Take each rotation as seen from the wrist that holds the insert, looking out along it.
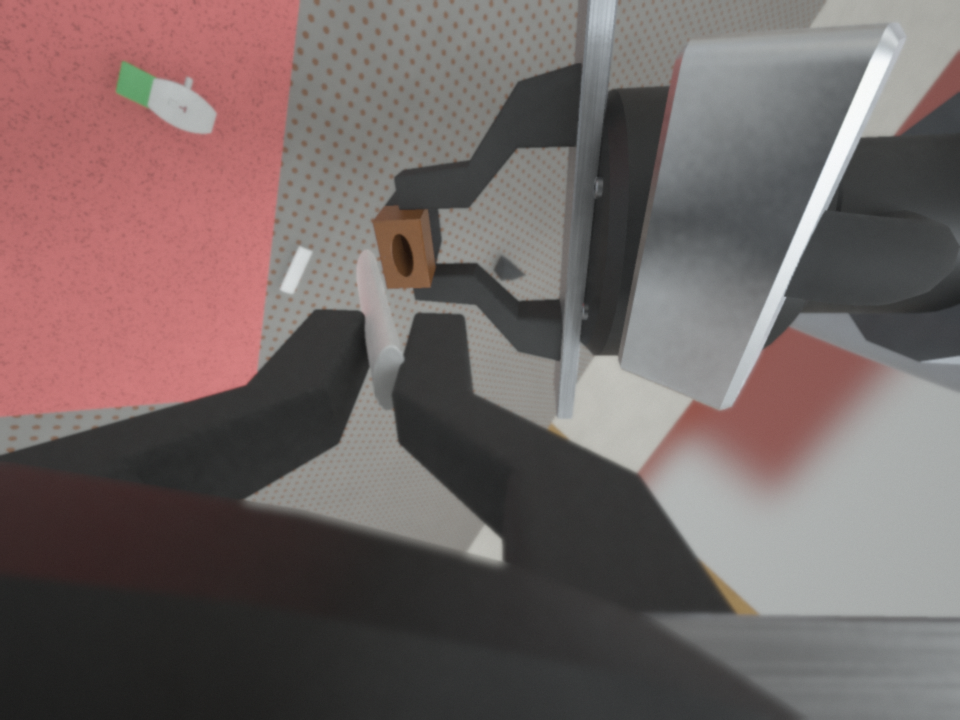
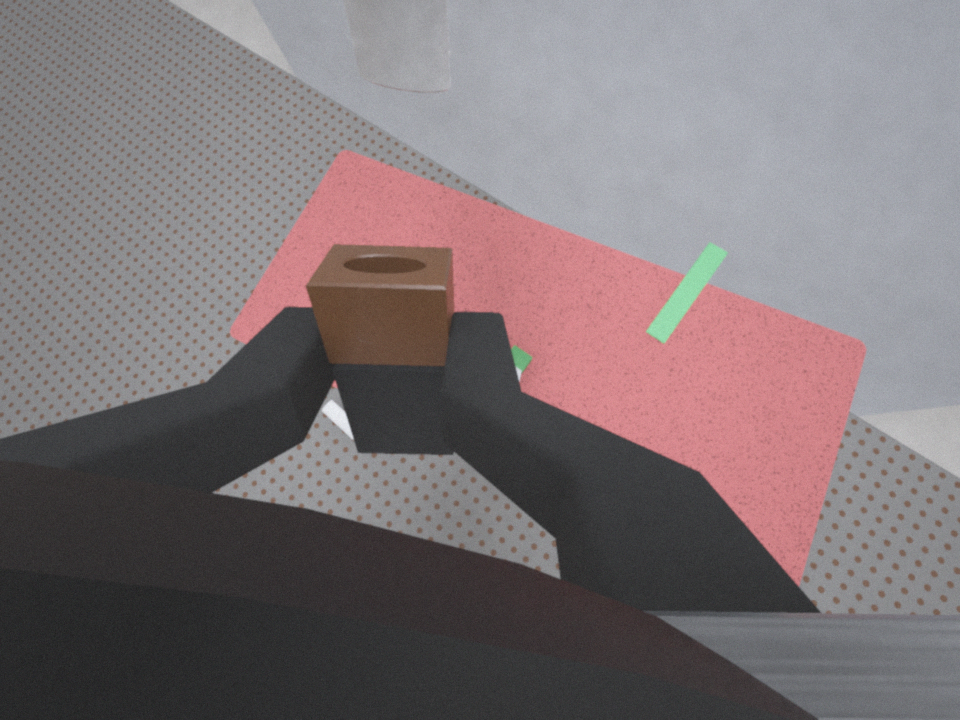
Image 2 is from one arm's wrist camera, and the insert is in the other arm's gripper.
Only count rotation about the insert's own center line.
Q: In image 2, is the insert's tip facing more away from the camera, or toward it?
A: Away
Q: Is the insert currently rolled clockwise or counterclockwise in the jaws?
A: Clockwise
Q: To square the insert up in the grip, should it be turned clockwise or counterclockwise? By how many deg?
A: 7° counterclockwise
